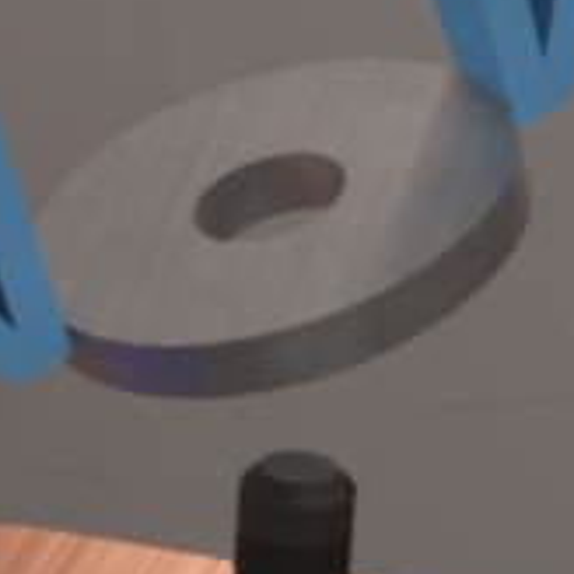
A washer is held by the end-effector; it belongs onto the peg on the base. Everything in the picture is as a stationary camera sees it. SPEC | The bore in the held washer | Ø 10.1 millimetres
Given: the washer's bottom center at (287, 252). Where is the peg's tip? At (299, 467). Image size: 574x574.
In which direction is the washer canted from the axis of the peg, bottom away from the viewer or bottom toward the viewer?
Away

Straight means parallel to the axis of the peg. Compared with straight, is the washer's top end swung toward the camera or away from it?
The top end is swung toward the camera.

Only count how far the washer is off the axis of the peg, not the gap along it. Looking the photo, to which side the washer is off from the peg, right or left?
Left

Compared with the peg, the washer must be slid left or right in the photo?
Right

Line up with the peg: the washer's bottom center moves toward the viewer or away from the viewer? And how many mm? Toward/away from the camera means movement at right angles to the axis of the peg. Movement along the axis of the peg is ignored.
0.0 mm

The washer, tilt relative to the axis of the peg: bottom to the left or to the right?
Right

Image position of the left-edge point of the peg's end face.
(259, 464)

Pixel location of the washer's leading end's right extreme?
(533, 199)

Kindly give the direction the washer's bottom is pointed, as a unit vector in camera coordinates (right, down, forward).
[0.28, 0.82, 0.50]

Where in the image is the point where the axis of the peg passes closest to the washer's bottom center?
(315, 254)

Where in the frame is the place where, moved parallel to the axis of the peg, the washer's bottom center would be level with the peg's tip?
(271, 464)
